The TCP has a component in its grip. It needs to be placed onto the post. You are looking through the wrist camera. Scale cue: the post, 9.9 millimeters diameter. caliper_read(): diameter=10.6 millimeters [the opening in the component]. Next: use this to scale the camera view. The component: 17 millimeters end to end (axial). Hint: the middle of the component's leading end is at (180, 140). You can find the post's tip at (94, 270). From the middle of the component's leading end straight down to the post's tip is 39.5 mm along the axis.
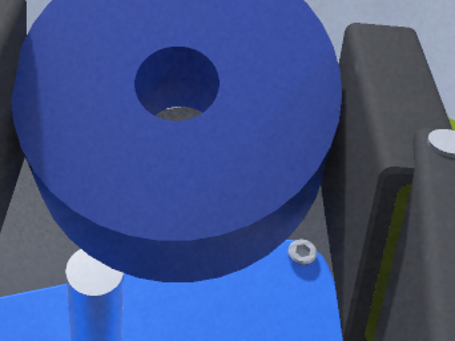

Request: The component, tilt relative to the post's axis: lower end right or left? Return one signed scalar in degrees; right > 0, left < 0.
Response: 5
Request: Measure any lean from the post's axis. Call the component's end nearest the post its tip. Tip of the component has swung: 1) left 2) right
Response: 2
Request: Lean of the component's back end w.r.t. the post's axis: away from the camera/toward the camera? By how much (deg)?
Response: toward, 13 degrees
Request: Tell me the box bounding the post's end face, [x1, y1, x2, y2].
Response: [66, 245, 123, 295]
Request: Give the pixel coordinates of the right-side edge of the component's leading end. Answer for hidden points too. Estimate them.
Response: (326, 139)
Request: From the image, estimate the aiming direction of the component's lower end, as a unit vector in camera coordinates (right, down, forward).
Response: [-0.01, 0.47, 0.88]
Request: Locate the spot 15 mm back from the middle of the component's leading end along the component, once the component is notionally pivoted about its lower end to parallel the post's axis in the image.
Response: (186, 68)
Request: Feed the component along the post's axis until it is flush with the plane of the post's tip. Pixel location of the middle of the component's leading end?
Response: (167, 281)
